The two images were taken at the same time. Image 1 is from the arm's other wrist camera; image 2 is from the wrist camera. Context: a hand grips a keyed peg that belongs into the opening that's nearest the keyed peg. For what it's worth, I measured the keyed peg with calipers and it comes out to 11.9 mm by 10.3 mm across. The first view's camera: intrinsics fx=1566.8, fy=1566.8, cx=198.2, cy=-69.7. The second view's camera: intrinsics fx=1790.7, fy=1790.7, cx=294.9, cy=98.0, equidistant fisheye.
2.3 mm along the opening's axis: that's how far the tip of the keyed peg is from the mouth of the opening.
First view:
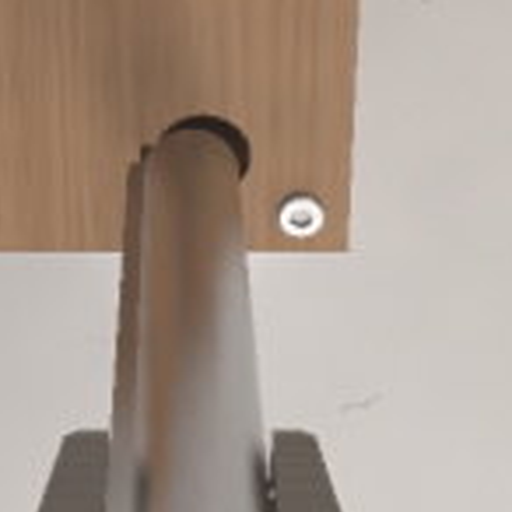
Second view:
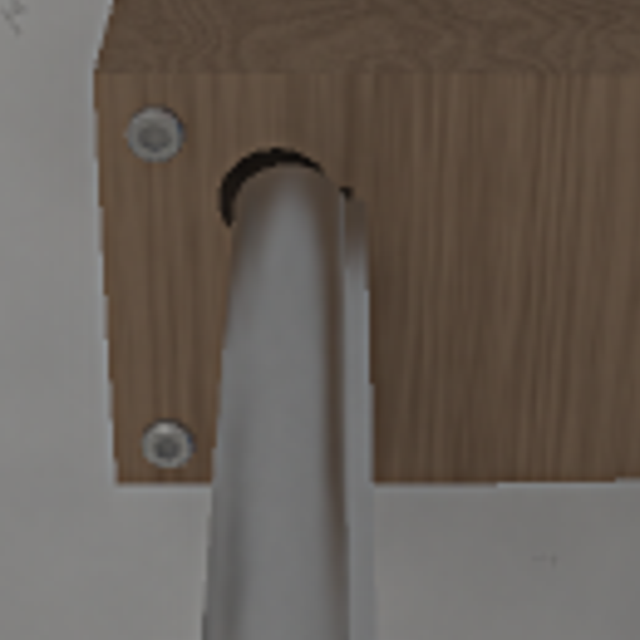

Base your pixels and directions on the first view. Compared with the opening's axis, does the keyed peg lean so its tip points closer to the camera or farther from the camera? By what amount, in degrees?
Farther, 8°

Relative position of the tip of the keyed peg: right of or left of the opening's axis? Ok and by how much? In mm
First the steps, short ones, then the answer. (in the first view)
Tip at (191, 170), opening at (203, 156)
Gap along the axis ≈ 2.3 mm
Pushed straight in, it lands at (191, 159)
Its miss has a component of 12.0 px left
Scale that way ≈ 9.15 px/mm
Offset = 12.0 / 9.15 = 1.3 mm
=> Left, 1.3 mm
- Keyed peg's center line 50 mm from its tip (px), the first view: (198, 440)
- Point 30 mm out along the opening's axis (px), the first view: (204, 331)
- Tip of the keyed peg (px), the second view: (290, 208)
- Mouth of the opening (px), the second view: (276, 200)
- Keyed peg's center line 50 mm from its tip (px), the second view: (276, 624)
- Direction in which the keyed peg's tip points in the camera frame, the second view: [0.02, -0.53, 0.85]
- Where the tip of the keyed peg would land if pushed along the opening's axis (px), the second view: (290, 196)

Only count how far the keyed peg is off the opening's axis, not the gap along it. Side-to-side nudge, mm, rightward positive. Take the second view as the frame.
-1.3 mm
